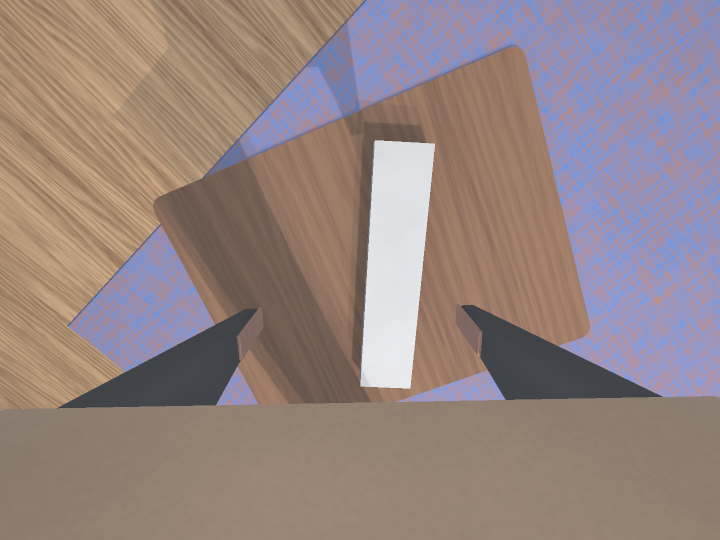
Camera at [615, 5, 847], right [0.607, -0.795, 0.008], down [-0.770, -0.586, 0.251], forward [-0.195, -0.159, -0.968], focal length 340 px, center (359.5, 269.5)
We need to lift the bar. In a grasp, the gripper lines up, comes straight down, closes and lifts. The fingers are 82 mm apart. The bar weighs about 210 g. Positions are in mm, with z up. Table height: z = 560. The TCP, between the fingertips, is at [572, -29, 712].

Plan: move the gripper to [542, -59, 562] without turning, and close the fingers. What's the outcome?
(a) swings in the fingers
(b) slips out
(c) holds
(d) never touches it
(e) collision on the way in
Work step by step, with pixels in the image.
Open fingertips: [318, 296] and [410, 295]
Their height above the table: 2 mm
Way in: a finger hits the bar at [415, 299].
Answer: e

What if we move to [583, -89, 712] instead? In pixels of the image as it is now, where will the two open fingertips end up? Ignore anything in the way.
[389, 374] and [573, 370]

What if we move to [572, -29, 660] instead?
[287, 282] and [430, 280]

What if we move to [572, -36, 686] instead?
[289, 305] and [452, 302]

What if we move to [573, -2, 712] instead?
[208, 278] and [407, 274]

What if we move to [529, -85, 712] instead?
[311, 450] and [483, 447]

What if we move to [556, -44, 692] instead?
[281, 342] and [446, 339]

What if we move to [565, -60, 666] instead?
[323, 326] and [466, 323]

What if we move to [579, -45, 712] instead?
[304, 327] and [495, 323]
